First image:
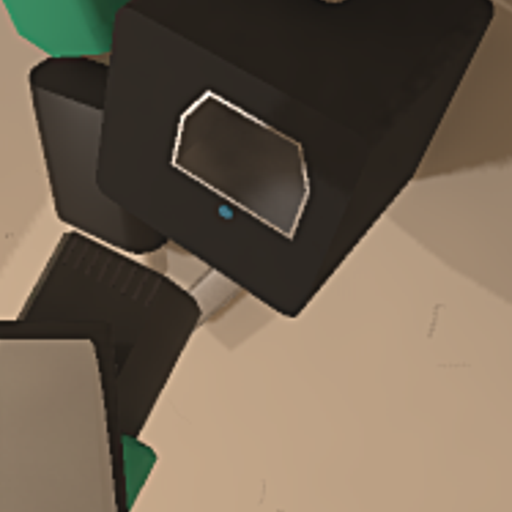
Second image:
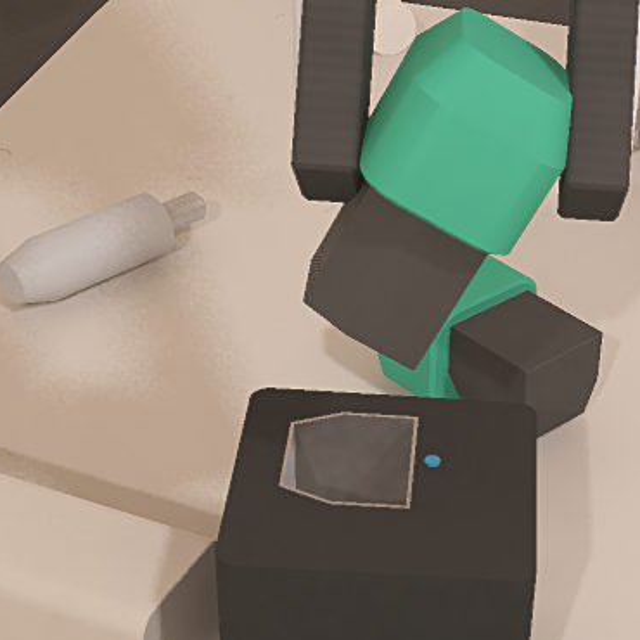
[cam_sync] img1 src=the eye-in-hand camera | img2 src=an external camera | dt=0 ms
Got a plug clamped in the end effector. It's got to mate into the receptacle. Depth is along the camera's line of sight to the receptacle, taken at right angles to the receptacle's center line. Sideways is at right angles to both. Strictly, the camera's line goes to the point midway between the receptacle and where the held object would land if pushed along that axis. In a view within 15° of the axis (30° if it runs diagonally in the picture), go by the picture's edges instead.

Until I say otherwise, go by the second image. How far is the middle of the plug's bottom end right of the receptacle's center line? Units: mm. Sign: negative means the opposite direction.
+1

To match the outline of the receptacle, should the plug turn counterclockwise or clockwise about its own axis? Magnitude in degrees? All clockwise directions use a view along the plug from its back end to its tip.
0 deg

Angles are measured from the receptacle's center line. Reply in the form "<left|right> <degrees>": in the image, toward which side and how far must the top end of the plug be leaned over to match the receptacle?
left 28

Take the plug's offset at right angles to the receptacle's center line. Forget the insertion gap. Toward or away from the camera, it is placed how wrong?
Too much toward the camera

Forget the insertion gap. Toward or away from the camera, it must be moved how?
Away from the camera

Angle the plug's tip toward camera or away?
away

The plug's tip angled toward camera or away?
toward
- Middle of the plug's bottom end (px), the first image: [130, 266]
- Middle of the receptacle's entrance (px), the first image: [241, 160]
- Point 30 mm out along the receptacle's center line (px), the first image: [97, 303]
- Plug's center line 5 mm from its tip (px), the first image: [110, 303]
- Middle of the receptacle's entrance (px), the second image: [349, 457]
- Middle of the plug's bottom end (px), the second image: [361, 311]
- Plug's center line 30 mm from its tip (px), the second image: [490, 98]
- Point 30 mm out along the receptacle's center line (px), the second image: [351, 251]
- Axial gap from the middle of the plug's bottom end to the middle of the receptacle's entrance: 23 mm
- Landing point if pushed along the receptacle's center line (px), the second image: [359, 461]
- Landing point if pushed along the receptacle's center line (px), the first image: [234, 164]
